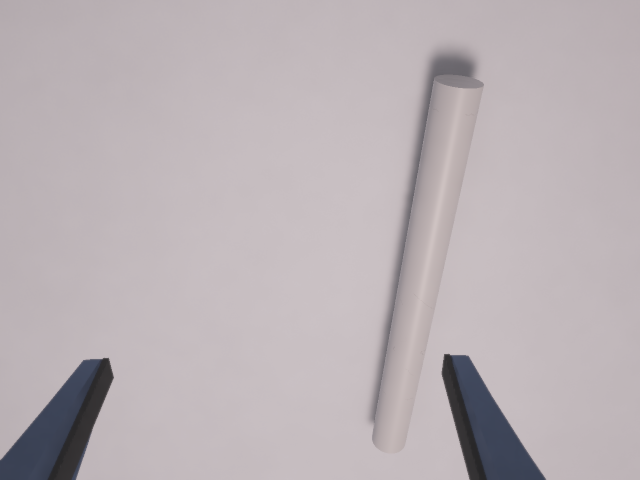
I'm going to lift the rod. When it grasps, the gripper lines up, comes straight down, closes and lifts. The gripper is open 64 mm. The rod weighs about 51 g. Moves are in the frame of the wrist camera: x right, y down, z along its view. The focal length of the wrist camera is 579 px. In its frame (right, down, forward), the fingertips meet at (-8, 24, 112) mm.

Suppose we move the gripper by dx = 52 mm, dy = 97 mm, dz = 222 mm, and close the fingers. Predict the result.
The fingers miss it, and close on air.

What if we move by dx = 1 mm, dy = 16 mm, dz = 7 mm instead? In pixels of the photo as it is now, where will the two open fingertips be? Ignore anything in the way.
(128, 436) and (440, 432)

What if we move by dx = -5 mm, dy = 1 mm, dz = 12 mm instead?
(107, 361) and (405, 357)
